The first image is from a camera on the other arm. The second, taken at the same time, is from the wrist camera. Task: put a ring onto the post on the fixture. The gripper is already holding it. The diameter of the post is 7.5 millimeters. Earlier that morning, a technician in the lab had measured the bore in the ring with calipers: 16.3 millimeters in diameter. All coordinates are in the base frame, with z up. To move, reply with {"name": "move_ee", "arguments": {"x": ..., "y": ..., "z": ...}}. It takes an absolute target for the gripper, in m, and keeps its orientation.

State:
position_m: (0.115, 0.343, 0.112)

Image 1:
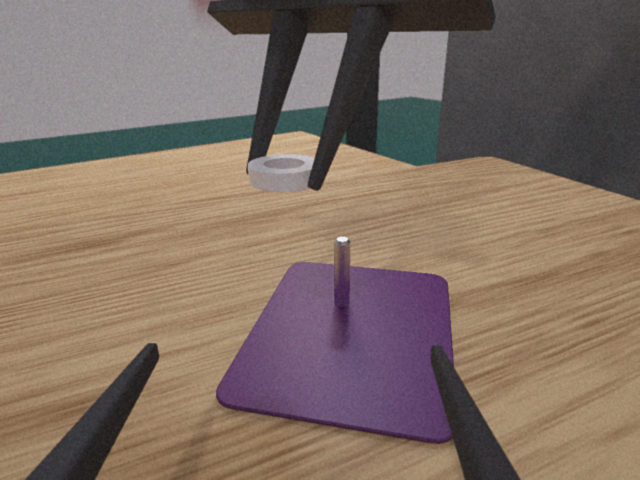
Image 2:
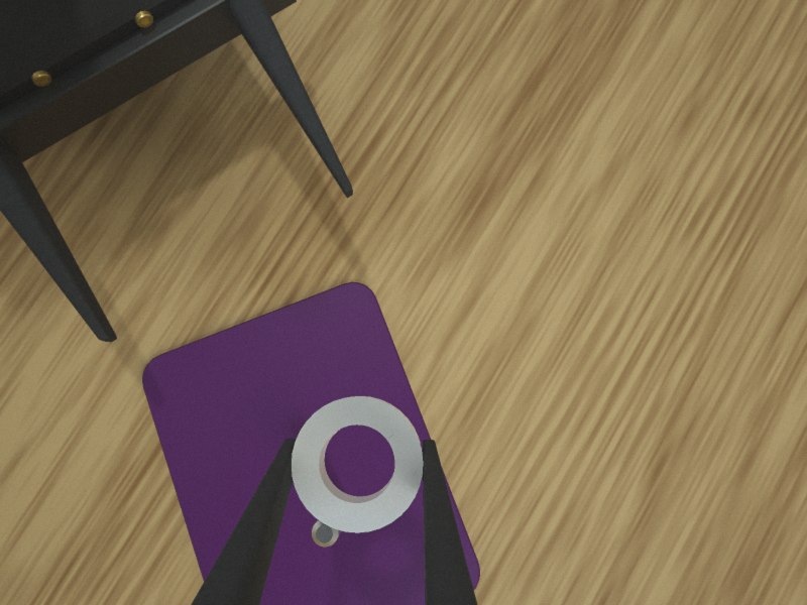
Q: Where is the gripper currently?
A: (0.115, 0.343, 0.112)
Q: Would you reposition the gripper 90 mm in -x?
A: {"name": "move_ee", "arguments": {"x": 0.025, "y": 0.343, "z": 0.112}}
